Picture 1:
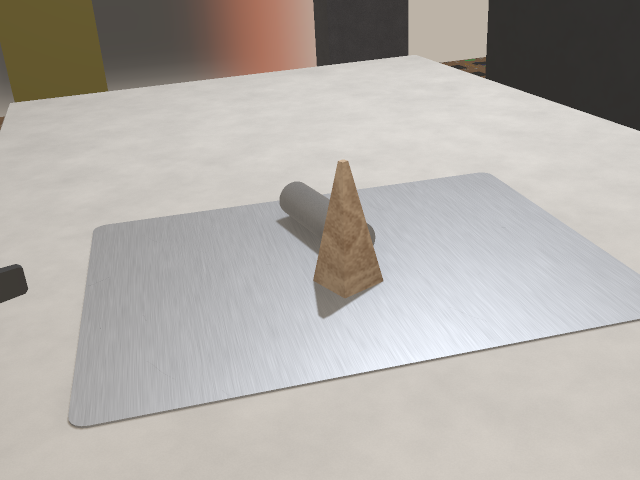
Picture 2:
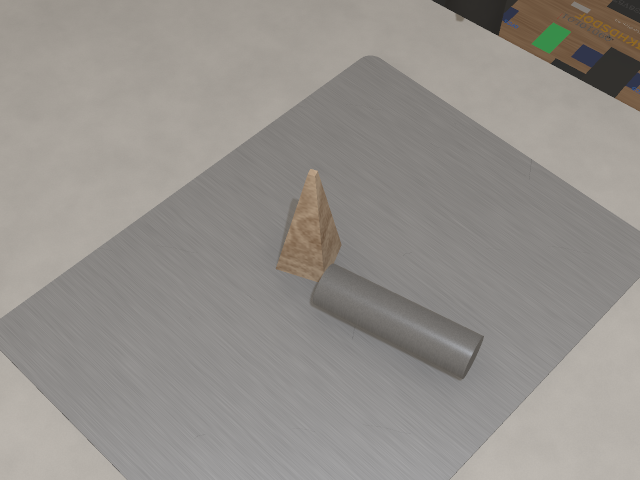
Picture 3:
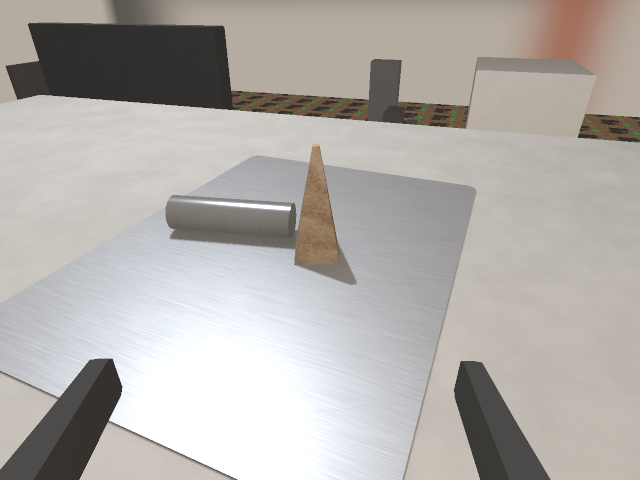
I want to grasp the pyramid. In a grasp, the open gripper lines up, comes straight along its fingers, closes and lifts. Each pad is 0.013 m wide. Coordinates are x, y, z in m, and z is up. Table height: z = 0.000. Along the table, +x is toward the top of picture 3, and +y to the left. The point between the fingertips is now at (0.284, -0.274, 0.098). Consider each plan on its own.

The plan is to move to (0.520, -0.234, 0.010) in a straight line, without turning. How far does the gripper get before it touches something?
About 0.205 m

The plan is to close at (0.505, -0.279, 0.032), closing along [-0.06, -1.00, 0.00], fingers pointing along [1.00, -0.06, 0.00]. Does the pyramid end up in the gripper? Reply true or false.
true

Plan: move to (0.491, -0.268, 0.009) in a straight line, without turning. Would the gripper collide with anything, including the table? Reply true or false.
true

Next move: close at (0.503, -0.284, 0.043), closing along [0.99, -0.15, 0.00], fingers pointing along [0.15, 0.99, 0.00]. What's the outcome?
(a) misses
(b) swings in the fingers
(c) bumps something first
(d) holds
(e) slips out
d
